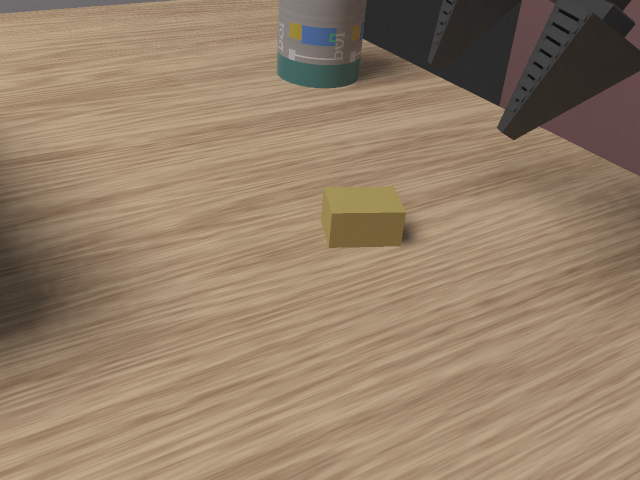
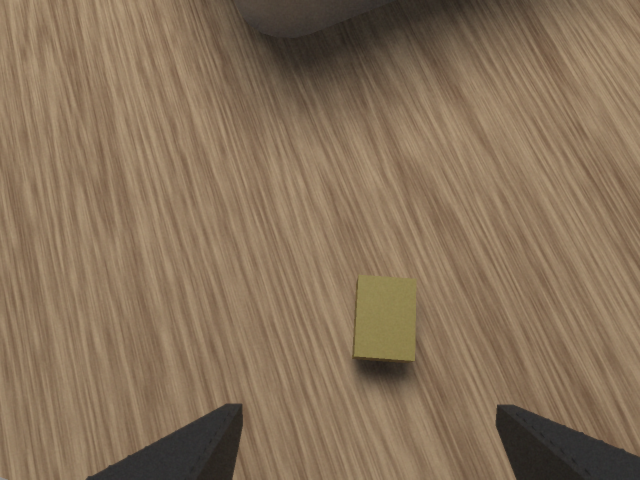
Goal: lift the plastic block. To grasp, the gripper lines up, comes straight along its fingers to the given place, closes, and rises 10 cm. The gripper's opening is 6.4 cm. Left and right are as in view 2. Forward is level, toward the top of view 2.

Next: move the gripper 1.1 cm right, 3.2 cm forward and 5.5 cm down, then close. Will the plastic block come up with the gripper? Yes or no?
Yes

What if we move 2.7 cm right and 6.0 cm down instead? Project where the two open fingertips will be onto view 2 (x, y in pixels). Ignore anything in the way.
[343, 405] and [516, 405]

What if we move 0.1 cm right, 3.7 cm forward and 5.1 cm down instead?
[274, 303] and [442, 303]

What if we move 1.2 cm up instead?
[233, 416] and [514, 417]

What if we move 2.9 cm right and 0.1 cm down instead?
[355, 413] and [609, 414]

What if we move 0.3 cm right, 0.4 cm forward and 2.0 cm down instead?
[264, 396] and [480, 396]

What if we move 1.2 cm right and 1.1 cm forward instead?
[289, 368] and [537, 369]
